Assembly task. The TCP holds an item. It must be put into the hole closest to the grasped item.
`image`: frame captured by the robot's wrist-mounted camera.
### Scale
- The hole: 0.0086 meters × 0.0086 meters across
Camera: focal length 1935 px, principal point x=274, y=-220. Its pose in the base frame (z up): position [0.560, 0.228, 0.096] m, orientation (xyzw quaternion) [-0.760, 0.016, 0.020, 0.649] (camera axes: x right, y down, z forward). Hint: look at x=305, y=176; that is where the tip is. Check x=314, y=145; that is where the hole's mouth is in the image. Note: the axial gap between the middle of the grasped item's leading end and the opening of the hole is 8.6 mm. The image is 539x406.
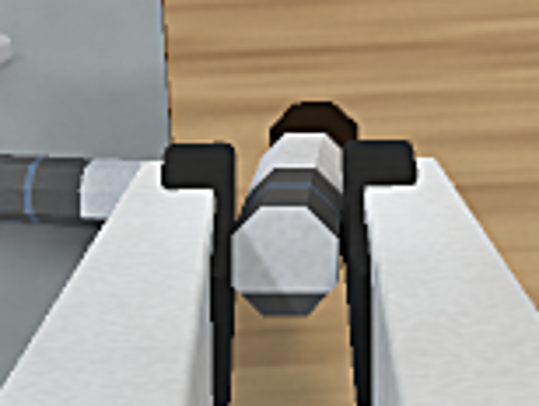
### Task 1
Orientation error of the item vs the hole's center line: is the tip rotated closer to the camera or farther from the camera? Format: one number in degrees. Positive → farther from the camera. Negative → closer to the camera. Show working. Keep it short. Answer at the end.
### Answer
Tip at x=305, y=176
30 mm back along its center line: x=286, y=252
If it were straight, that would be at x=311, y=317
The difference has a component of 63.8 px closer to the camera
At about 12.43 px/mm, that's 63.8 / 12.43 = 5.1 mm
Its tail end leans asin(5.1 / 30) = 10° that way, so its tip points farther from the camera
Answer: +10
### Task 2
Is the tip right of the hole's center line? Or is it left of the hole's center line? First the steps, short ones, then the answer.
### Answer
Tip at x=305, y=176, hole at x=314, y=145
Gap along the axis ≈ 8.6 mm
Pushed straight in, it lands at x=304, y=144
Its miss has a component of 10.3 px left
Scale that way ≈ 10.42 px/mm
Offset = 10.3 / 10.42 = 1.0 mm
Answer: left
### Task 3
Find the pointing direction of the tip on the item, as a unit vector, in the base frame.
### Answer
[0.05, 0.98, -0.17]
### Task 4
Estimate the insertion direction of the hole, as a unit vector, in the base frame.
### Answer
[0.00, 1.00, 0.00]
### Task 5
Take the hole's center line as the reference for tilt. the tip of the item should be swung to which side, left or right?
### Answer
left
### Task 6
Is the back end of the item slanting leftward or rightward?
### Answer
It slants leftward.
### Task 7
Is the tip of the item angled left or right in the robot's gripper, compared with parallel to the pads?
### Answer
right
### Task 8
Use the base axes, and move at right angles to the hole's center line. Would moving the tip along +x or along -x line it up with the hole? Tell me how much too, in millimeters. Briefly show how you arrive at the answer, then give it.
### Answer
Move right ≈ 1.0 mm, along [1.00, 0.00, 0.00]
Move farther from the camera ≈ 0.1 mm, along [0.00, 0.00, -1.00]
x: 1.0 × 1.0 + 0.1 × 0.0 = 1.0 mm
Answer: +x, 1.0 mm
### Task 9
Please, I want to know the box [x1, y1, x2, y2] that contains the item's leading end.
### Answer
[261, 132, 349, 220]
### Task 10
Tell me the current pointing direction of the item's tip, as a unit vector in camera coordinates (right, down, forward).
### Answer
[0.07, 0.01, 1.00]
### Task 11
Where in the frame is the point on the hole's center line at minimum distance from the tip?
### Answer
x=316, y=177
